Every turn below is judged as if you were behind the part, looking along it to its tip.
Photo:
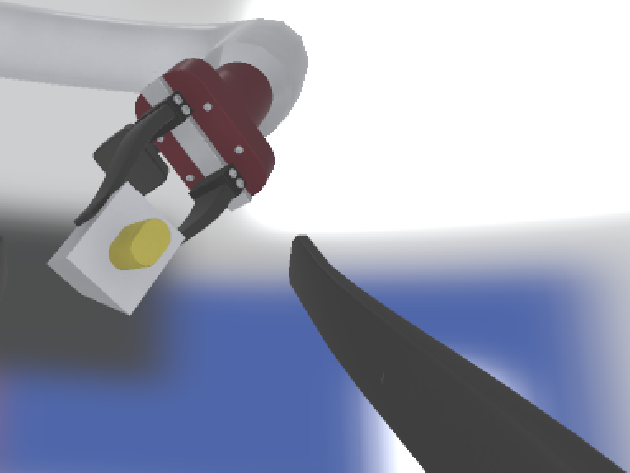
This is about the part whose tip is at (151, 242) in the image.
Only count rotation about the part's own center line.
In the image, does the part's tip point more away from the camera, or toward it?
Toward

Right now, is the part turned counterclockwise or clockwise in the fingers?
Clockwise

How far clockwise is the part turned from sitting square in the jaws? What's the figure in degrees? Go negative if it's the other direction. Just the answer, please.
+8
